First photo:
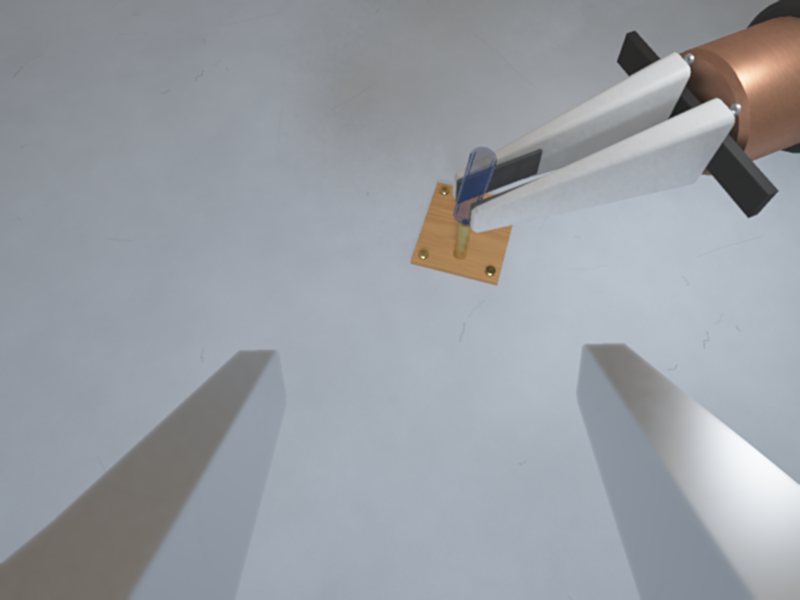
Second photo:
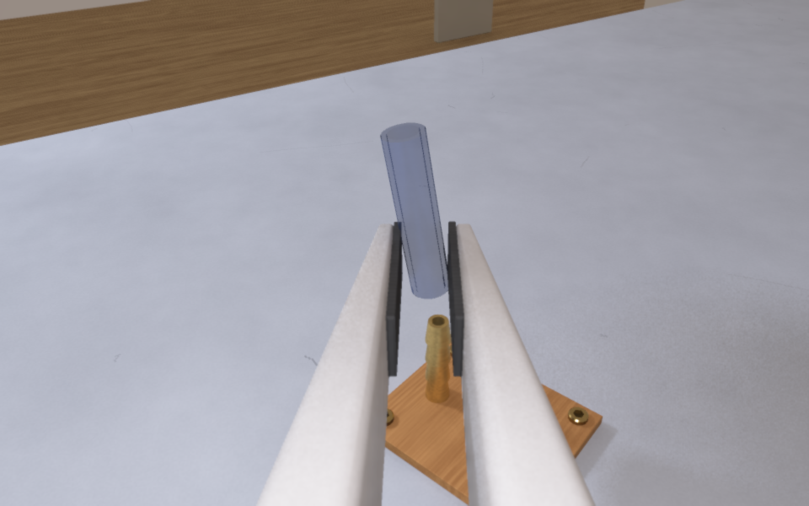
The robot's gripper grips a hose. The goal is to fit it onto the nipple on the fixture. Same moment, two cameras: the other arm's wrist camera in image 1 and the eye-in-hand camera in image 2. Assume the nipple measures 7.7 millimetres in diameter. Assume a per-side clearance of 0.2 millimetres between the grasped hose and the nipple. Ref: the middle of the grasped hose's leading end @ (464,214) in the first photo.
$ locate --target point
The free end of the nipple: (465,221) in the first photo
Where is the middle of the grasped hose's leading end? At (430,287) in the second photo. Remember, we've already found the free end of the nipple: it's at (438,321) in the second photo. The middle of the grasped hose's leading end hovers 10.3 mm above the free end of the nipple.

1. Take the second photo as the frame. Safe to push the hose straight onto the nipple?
Not yet. Tilt the hose's top 8.4° to the right, pivoting on its leading end. Move the hose 2.2 mm to the right and 2.5 mm toward the viewer. Then guide it straight on.
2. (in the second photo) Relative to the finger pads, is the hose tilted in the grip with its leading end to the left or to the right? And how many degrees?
right, 8.4°
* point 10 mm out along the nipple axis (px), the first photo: (467,209)
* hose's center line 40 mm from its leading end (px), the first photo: (479,168)
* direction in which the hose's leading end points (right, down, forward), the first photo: [-0.05, 0.33, 0.94]
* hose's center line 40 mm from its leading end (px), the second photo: (407,158)
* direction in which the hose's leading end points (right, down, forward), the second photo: [0.16, 0.82, 0.56]
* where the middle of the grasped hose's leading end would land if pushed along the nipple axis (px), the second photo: (430,315)
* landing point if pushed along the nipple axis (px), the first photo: (462,226)
